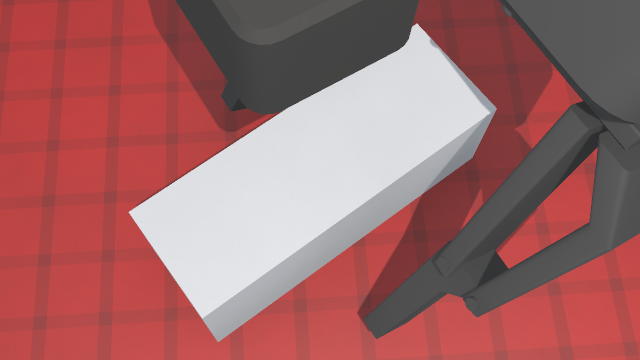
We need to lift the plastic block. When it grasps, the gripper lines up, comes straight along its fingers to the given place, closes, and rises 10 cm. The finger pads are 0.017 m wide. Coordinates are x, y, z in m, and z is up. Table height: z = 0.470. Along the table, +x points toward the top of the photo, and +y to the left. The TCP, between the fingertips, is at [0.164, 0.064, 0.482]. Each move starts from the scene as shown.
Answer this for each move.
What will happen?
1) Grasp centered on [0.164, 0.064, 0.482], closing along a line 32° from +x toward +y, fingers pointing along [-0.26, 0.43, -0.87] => It's held firmly, and lifts cleanly.
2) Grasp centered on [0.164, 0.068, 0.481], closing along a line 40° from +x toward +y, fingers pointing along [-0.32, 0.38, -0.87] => It's held firmly, and lifts cleanly.
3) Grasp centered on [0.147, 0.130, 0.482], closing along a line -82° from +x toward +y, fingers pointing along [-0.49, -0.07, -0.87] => A finger hits the plastic block on the way in.
